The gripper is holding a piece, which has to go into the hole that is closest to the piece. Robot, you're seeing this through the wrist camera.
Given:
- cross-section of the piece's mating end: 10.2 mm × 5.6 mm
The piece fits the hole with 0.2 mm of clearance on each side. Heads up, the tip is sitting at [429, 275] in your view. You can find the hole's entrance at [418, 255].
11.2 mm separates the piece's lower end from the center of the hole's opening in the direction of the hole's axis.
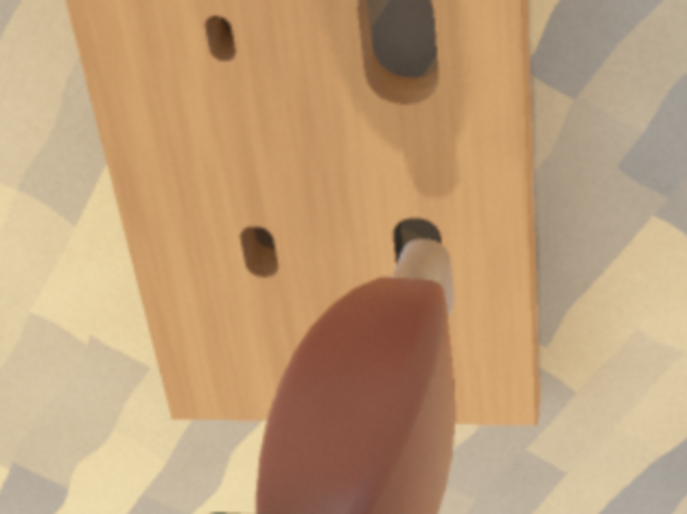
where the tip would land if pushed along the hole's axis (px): [439, 224]

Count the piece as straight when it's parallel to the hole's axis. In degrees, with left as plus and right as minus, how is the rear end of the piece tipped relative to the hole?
+6°

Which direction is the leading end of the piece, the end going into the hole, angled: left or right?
right

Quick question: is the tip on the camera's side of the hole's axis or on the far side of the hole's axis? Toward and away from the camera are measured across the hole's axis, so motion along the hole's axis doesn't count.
camera's side

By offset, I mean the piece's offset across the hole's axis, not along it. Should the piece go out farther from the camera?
Yes

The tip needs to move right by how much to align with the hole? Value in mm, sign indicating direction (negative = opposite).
-2

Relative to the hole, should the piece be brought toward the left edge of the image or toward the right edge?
It should be brought toward the left edge.

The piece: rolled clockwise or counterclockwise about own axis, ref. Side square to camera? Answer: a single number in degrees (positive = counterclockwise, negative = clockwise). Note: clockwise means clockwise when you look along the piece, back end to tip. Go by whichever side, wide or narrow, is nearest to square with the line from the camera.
23
